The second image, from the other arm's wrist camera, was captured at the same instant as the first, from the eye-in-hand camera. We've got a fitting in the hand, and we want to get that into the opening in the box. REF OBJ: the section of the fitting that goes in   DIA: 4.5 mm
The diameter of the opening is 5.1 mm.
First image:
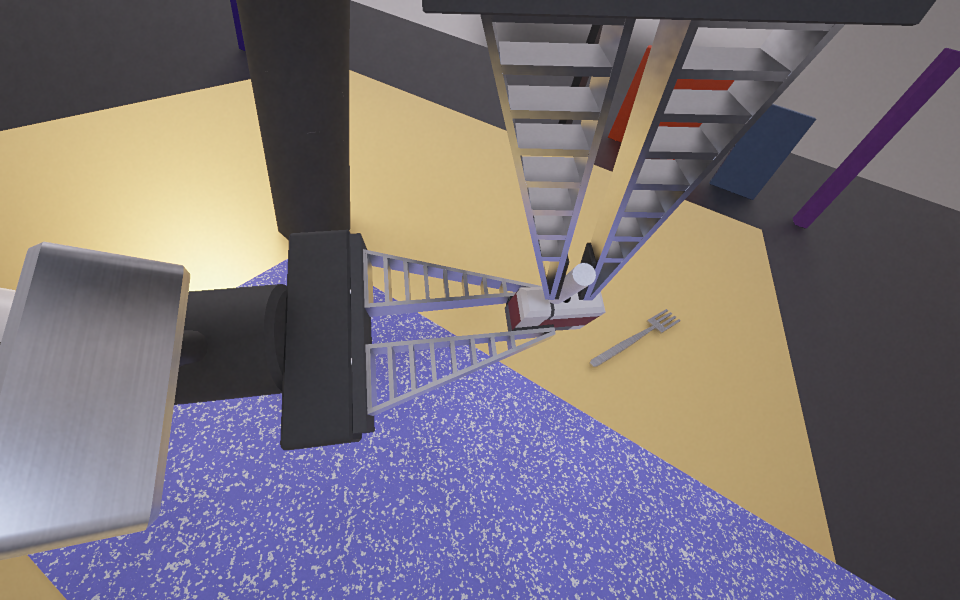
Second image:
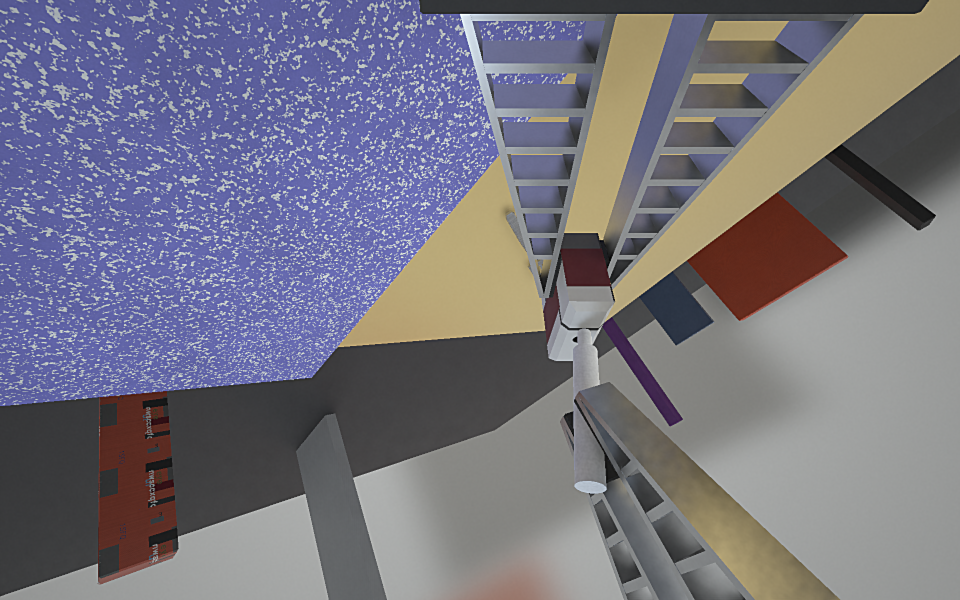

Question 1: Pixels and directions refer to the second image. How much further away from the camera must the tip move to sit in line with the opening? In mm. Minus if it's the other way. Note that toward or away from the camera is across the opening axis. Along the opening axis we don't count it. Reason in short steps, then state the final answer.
The second image: tip at [584, 332], opening at [580, 339]
The first image: tip at [552, 298], opening at [565, 297]
Let g be the gap along the axis, d the offset away from the second image's camera, and s the offset to the right in the second image
s ≈ 1.8 mm
In the second image it looks -2.1 mm out along the axis: 0.88 g + 0.47 d = -2.1
In the first image it looks -4.6 mm out along the axis: 0.5 g + 0.83 d + 0.26 s = -4.6
Solving: g = 1.3 mm, d = -6.9 mm
=> 6.9

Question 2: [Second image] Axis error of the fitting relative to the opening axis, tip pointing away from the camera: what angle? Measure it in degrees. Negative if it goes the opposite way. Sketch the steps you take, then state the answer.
If it were straight, the fitting would be seen about 61° from end-on
It's seen about 49° from end-on
Its rear end leans 61 - 49 = 12° nearer to the camera, so its tip points further from the camera
=> 12

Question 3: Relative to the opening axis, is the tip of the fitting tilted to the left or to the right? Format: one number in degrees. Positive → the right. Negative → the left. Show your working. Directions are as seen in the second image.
Tip at [584, 332]
50 mm back along its center line: [590, 482]
If it were straight, that would be at [614, 494]
The difference has a component of 21.5 px to the left
At about 3.96 px/mm, that's 21.5 / 3.96 = 5.4 mm
Its rear end leans asin(5.4 / 50) = 6° that way, so its tip points to the right
=> 6

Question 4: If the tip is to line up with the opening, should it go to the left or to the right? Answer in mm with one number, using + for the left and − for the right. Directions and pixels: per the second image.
1.8

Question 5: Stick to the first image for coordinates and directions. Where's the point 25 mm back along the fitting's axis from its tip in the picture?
[565, 288]

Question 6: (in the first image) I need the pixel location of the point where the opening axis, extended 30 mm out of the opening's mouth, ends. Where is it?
[593, 272]

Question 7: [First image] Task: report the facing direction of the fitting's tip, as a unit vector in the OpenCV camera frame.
[-0.01, 0.17, 0.99]

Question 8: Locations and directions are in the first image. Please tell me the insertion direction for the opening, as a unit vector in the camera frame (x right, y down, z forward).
[-0.16, 0.34, 0.92]

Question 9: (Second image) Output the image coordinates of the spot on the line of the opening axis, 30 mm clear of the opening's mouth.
[595, 422]

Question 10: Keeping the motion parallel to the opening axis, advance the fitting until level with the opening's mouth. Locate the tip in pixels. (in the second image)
[583, 329]

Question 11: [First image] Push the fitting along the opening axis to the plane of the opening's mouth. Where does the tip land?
[551, 299]
